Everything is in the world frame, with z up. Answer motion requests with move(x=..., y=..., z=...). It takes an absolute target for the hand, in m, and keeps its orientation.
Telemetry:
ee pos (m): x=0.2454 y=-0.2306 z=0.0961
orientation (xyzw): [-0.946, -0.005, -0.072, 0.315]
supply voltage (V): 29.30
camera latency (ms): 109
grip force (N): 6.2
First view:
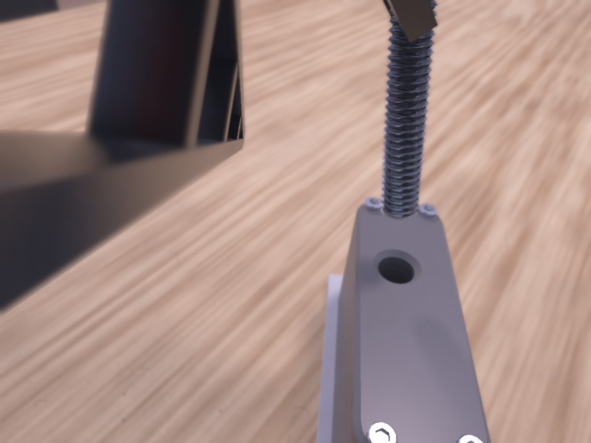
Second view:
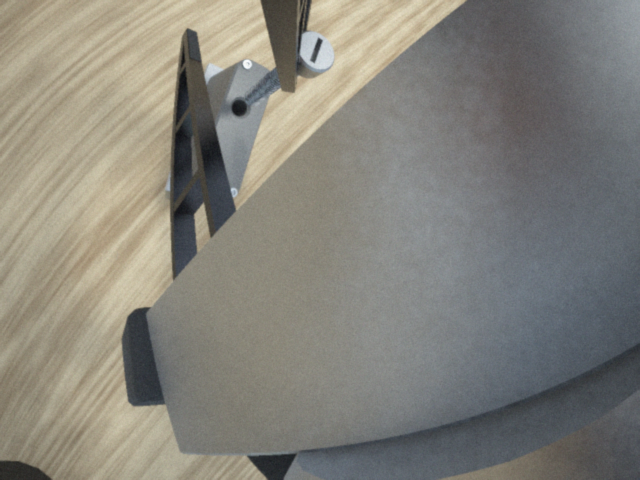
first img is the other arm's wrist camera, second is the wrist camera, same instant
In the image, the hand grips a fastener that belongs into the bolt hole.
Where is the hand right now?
x=0.2454 y=-0.2306 z=0.0961
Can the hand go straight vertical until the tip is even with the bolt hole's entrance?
move(x=0.2454, y=-0.2306, z=0.0769)
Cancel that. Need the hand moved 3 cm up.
move(x=0.2454, y=-0.2306, z=0.1261)
